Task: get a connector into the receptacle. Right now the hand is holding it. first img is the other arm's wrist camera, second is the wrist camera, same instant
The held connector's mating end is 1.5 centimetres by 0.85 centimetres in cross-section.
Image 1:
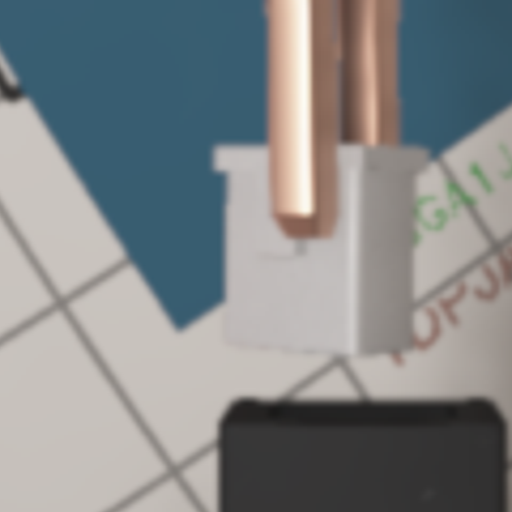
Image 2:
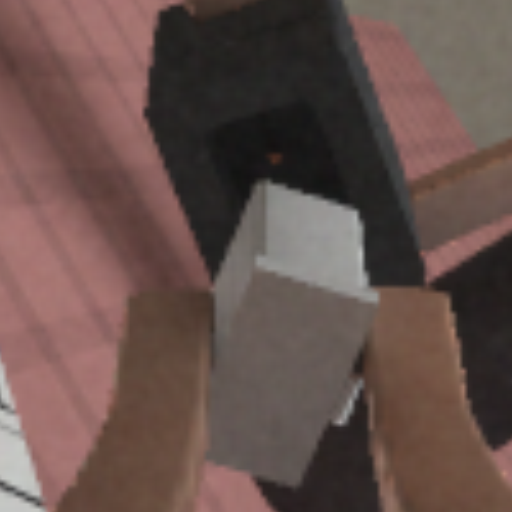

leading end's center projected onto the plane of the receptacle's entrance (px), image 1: (317, 407)
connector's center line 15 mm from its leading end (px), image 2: (276, 364)

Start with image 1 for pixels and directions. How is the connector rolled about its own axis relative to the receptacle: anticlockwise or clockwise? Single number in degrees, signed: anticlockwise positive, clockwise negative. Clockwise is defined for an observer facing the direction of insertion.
-39

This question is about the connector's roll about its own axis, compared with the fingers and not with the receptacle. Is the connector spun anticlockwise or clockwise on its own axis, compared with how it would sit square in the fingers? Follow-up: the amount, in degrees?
clockwise, 20°
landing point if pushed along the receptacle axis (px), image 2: (275, 245)
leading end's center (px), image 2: (277, 273)
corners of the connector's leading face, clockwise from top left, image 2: (258, 177), (362, 210), (295, 365), (193, 333)
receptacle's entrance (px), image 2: (287, 197)
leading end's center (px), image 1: (317, 349)
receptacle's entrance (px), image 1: (362, 411)
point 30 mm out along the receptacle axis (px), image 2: (300, 380)
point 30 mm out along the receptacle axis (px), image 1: (362, 62)

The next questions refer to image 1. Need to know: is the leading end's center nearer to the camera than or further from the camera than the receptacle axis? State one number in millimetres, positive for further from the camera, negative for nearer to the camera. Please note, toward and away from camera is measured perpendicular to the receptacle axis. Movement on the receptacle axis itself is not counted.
2

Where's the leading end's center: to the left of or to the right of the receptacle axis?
left

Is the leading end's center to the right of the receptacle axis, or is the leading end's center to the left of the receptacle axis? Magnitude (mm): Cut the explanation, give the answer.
left, 4 mm

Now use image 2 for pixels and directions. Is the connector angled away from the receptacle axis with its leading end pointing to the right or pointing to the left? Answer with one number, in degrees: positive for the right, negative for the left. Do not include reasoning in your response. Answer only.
1
